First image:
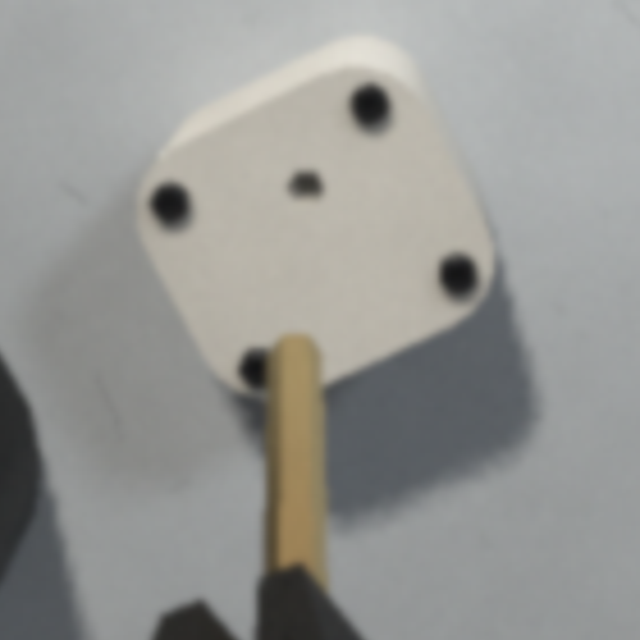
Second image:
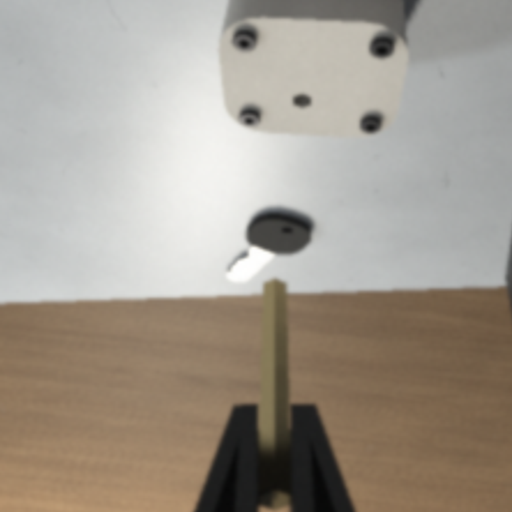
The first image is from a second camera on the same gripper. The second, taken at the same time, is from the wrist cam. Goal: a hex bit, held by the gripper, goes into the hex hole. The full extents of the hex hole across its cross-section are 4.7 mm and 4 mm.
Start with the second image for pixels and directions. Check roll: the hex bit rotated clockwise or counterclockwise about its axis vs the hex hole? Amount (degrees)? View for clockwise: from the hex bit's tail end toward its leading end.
Hard to tell from this view: somewhere between 9 deg clockwise and 20 deg counterclockwise. I'd look again from closer, or from another side.

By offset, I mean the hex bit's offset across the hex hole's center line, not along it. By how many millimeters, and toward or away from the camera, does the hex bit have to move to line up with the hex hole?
1.3 mm away from the camera.

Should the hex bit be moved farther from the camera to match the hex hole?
Yes

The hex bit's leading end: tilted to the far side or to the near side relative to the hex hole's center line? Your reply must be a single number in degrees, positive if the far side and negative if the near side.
+20

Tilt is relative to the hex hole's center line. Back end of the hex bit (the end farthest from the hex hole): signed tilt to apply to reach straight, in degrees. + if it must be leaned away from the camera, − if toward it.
20°
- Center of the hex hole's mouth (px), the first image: (305, 188)
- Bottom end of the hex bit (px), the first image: (295, 349)
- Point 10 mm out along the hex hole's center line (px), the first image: (298, 216)
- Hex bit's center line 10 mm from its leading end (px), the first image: (295, 448)
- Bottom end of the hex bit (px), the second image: (274, 286)
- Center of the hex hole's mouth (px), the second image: (302, 100)
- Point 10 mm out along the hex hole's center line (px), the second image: (299, 137)
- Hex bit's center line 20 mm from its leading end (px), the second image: (274, 397)
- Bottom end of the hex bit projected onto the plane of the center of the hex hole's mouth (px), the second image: (292, 95)
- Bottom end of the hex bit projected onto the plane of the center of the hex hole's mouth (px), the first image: (327, 191)
